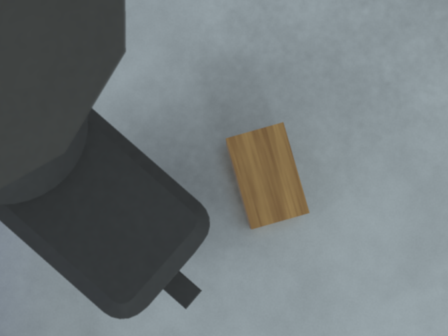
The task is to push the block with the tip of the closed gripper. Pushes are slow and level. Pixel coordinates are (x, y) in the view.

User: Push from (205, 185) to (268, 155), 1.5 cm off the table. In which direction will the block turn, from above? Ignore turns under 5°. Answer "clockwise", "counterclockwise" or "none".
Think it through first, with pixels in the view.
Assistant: In the view, it goes mostly right.
The center of mass is at (265, 177).
The push's line passes above the center of mass.
Pushing right, above the center of mass, turns it clockwise.
Answer: clockwise
